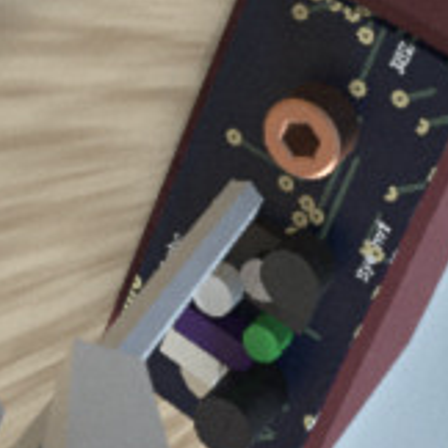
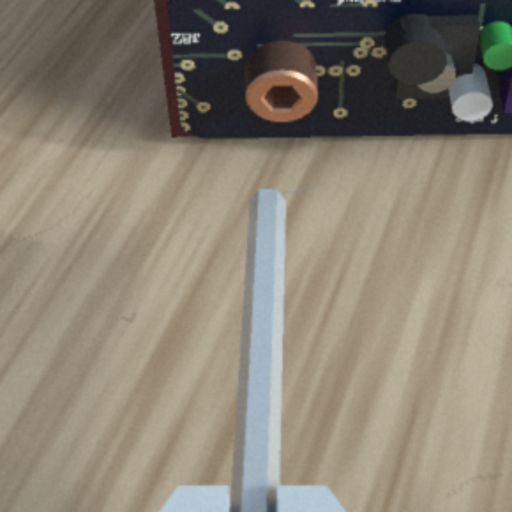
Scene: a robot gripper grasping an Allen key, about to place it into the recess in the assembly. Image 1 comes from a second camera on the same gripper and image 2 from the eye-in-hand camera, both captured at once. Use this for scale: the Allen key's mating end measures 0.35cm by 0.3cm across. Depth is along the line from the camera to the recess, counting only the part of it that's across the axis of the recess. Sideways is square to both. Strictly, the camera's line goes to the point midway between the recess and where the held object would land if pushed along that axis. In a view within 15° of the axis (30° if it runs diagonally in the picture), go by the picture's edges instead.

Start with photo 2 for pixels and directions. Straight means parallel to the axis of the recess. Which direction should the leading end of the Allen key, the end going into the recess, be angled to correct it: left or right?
left
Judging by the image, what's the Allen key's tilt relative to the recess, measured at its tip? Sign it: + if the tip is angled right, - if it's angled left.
2°
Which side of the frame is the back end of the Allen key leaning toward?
Left
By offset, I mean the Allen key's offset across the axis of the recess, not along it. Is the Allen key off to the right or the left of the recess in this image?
The left
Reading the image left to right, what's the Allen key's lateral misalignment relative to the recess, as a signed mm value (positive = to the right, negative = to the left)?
-1.5 mm
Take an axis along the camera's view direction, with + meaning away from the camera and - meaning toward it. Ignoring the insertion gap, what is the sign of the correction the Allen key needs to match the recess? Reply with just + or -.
+
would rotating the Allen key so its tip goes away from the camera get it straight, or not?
no
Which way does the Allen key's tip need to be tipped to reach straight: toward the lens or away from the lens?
Toward the lens, by 6°.
